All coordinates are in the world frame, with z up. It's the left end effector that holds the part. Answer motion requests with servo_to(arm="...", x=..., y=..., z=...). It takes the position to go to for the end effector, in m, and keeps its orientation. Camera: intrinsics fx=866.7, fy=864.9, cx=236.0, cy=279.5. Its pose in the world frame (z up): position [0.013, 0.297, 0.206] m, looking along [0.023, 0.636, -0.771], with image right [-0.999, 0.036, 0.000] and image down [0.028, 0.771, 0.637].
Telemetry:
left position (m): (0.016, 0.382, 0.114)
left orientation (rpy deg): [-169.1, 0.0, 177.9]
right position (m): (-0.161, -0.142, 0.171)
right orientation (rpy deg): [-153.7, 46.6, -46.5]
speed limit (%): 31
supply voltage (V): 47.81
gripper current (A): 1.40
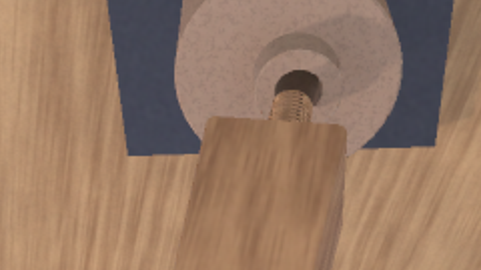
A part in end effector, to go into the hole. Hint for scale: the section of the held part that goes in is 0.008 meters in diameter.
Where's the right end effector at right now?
(-0.161, -0.142, 0.171)
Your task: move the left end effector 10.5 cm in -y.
servo_to(arm="left", x=0.016, y=0.277, z=0.114)
